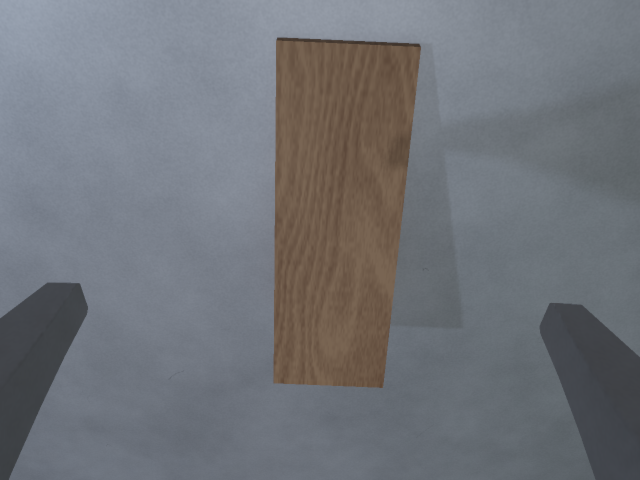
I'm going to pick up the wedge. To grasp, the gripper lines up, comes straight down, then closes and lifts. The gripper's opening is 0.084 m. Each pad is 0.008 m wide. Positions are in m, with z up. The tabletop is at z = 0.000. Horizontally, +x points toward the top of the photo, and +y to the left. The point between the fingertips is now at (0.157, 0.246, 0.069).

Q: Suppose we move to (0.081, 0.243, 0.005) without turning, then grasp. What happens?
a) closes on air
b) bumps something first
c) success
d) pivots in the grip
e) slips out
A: c

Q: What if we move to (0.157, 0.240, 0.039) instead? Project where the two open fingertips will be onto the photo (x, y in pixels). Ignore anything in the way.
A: (161, 206) and (525, 221)

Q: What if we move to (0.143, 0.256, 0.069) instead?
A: (55, 348) and (473, 366)

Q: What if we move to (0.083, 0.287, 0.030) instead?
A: (72, 376) and (321, 387)

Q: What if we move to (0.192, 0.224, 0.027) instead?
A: (220, 34) and (625, 52)

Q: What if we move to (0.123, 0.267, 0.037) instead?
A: (90, 305) and (393, 317)
